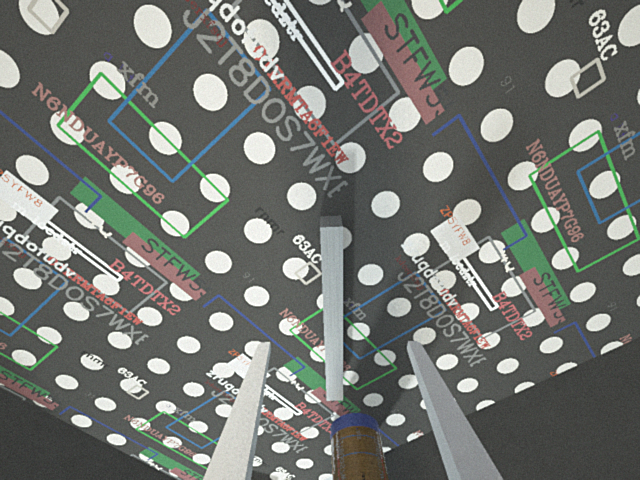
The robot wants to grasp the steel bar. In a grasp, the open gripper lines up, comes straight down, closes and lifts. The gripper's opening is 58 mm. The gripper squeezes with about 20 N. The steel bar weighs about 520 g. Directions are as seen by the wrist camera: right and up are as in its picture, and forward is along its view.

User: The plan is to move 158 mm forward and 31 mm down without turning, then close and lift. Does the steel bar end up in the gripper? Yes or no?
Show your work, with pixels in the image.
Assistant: Open fingertips: [297, 321] and [359, 321]
Their height above the table: 5 mm
Way in: clear.
The fingers overlap it by 16 mm from their tips.
Width at the pads: 16 mm
Once gripped, the pads press on it head-on.
Weight: about 520 g
Center of mass: [332, 319], 7 mm horizontally from the middle of where it's gripped
The pads can hold that.
Answer: Yes

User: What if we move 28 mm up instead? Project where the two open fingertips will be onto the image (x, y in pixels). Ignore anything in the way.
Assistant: [270, 278] and [407, 277]

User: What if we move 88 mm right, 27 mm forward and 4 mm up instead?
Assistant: [451, 319] and [564, 319]

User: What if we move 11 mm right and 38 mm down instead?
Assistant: [295, 435] and [432, 433]

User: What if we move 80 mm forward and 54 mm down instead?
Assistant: [289, 385] and [374, 384]
